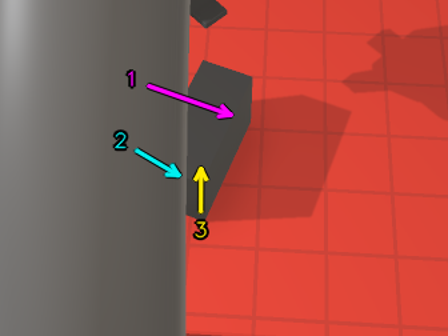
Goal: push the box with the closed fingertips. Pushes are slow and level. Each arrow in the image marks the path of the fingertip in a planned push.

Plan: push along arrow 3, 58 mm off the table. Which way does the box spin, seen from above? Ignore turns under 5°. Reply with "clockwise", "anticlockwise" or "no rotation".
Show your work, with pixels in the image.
The push goes from (200, 211) to (201, 168).
In the image, it goes mostly up.
The center of mass is at (203, 141). Projected to the push's height, it's at (202, 128).
The push's line passes through the center of mass.
Pushing up, through the center of mass, slides it with almost no turn.
Answer: no rotation
